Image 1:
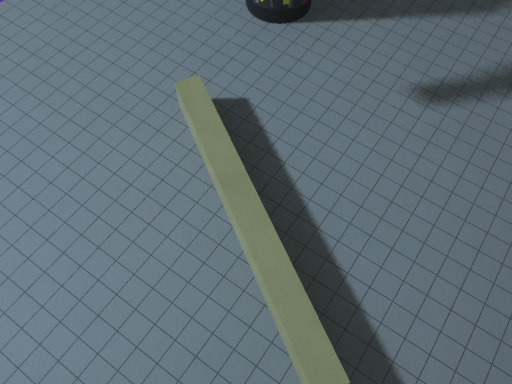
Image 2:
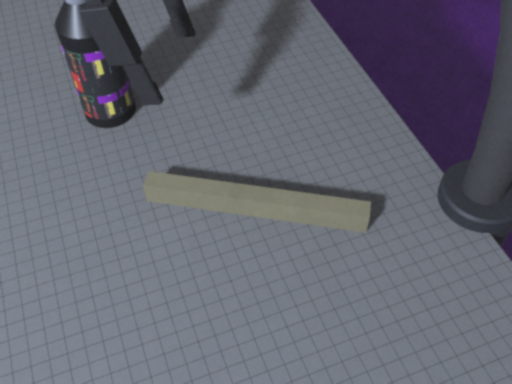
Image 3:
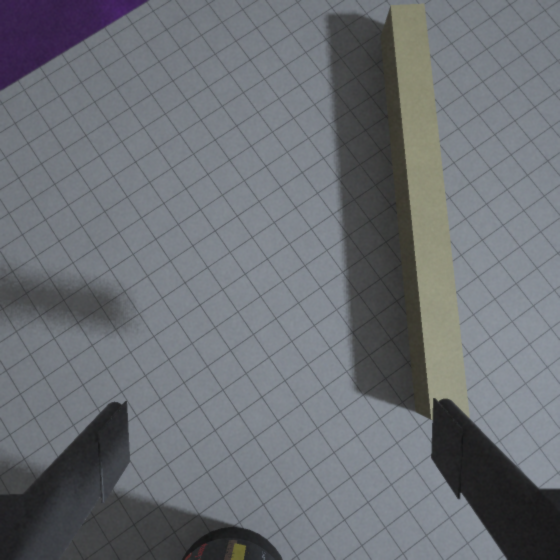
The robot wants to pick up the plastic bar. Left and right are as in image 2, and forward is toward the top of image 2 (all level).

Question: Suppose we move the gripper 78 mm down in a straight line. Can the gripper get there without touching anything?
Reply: Yes.
